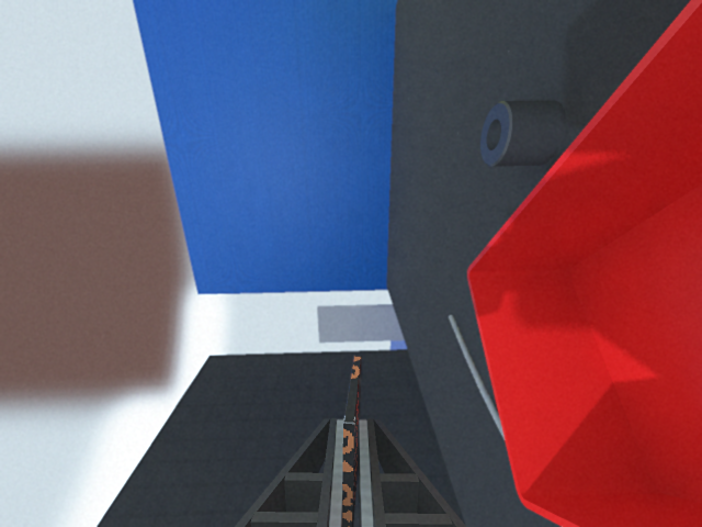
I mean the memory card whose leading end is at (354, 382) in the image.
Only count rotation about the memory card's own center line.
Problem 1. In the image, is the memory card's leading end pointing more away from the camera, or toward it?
Toward
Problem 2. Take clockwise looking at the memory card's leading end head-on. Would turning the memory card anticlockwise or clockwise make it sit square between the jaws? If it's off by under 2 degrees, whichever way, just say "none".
Anticlockwise
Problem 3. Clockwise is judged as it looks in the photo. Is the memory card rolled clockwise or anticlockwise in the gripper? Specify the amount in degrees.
5 degrees clockwise
